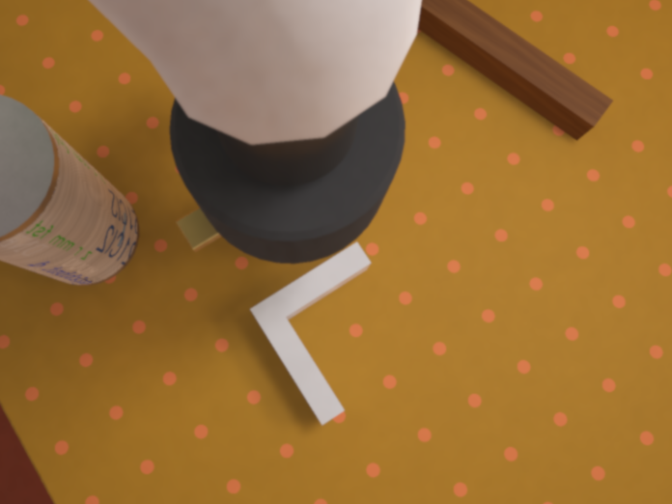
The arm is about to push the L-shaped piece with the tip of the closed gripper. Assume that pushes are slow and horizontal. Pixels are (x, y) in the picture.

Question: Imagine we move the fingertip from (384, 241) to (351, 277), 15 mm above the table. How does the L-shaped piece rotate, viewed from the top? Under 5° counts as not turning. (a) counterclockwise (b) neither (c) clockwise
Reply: b
